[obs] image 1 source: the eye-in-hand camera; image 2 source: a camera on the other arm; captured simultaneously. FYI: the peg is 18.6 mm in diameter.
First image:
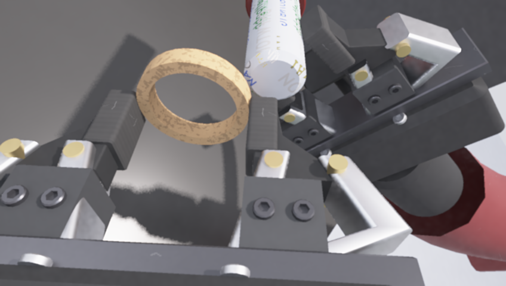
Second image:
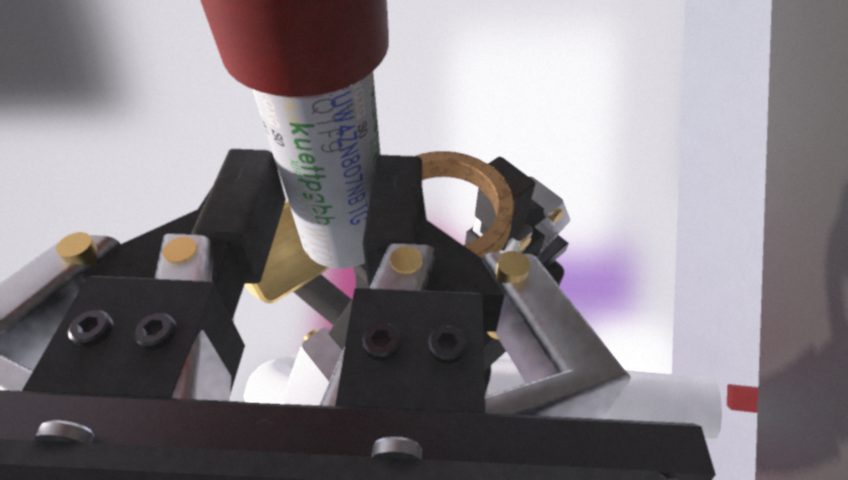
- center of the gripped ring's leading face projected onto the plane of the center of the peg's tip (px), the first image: [198, 93]
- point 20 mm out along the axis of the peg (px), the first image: [274, 130]
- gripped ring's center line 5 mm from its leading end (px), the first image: [194, 105]
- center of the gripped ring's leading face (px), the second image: [442, 201]
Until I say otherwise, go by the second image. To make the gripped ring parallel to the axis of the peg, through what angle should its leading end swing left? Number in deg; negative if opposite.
-2
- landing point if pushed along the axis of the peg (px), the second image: [442, 199]
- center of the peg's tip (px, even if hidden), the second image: [345, 237]
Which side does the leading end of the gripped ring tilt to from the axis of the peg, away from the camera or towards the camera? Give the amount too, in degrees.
1 degree towards
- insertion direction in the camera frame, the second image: [0.01, -0.59, -0.81]
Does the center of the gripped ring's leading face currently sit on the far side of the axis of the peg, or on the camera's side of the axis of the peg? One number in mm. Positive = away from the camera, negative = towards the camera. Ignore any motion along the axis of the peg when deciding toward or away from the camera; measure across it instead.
9.2
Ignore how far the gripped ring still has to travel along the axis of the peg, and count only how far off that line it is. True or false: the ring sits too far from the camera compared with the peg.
True
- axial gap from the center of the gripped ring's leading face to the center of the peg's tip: 0.8 mm
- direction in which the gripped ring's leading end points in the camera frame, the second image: [-0.02, -0.57, -0.82]
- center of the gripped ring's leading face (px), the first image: [197, 94]
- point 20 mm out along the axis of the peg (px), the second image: [354, 283]
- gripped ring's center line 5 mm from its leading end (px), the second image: [442, 214]
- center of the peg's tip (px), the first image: [274, 80]
